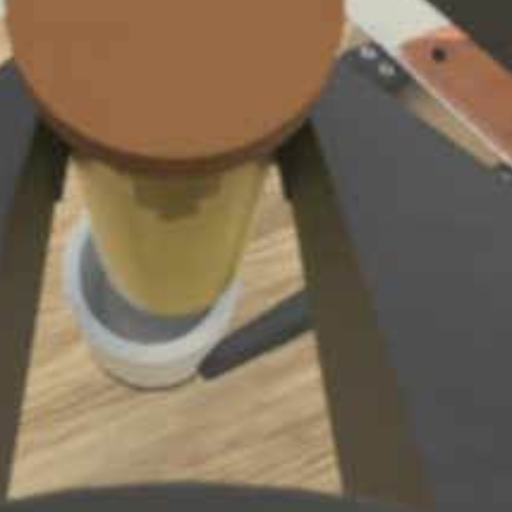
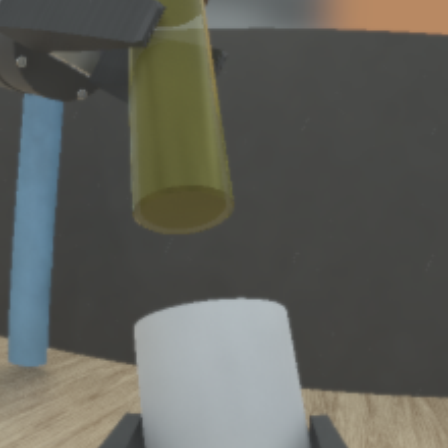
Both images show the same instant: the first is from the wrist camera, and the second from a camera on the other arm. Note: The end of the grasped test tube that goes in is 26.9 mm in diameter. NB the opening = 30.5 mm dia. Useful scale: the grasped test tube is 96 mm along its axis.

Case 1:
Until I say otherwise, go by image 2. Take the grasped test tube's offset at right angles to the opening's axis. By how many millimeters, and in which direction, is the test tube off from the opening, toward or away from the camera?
2.3 mm toward the camera
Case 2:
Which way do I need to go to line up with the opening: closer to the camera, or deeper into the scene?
Deeper into the scene.
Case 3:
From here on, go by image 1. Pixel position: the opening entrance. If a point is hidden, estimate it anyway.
(151, 267)
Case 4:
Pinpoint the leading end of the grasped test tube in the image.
(171, 239)
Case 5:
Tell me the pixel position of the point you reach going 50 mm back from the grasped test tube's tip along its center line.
(172, 149)
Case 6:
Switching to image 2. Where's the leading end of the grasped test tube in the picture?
(183, 214)
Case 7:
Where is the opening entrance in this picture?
(210, 323)
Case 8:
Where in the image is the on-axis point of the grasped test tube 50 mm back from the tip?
(171, 73)
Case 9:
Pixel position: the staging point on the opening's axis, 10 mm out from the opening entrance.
(205, 285)
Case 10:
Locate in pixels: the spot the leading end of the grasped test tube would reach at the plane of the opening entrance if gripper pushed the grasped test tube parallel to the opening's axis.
(195, 322)
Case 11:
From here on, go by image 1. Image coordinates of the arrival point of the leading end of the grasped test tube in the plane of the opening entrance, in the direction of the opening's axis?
(170, 273)
